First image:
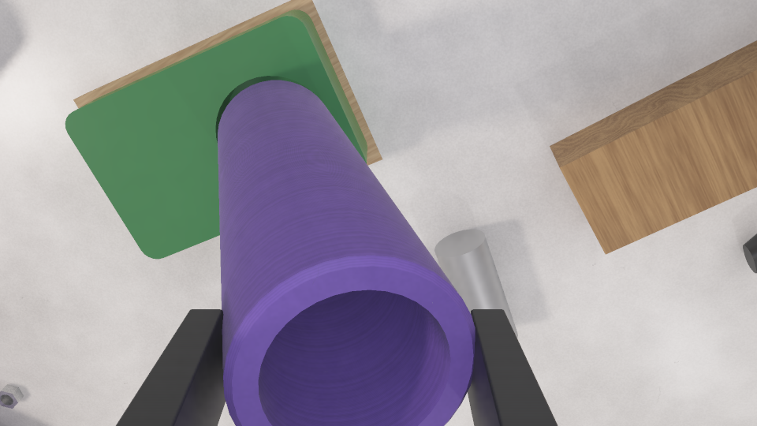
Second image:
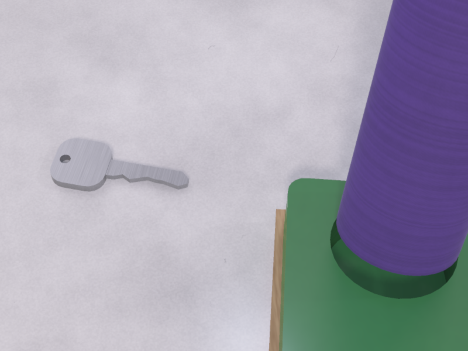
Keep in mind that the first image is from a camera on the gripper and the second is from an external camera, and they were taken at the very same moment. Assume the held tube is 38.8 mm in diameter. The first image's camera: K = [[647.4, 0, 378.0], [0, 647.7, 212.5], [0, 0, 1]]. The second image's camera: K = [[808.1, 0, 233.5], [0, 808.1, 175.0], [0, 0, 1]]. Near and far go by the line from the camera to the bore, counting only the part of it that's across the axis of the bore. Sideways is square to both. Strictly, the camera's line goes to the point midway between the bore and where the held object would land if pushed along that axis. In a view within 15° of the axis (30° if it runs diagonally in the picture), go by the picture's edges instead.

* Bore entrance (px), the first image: (274, 134)
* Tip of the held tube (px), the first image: (277, 138)
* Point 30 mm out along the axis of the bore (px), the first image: (259, 161)
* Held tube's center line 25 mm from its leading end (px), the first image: (284, 160)
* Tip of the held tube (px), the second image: (398, 231)
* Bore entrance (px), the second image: (393, 244)
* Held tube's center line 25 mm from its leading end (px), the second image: (418, 167)
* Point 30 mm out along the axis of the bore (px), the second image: (411, 182)
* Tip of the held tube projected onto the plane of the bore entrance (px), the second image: (395, 240)
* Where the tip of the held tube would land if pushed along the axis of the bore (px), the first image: (279, 134)
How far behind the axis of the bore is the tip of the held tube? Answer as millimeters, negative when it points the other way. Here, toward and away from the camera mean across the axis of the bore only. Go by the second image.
1.7
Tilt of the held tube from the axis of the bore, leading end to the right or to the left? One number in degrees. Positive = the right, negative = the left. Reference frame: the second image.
-1
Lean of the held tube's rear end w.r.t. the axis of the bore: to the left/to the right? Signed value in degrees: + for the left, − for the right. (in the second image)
-1
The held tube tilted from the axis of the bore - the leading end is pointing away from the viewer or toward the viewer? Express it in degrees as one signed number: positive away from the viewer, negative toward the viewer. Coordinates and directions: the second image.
-13
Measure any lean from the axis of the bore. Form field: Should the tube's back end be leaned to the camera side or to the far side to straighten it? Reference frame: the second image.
The back end should be leaned 13° to the camera side.
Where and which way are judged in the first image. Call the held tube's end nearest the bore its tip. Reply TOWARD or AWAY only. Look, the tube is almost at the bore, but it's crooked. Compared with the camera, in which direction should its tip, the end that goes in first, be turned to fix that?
TOWARD
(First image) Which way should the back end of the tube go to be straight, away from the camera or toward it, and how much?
Away from the camera, 7 degrees.
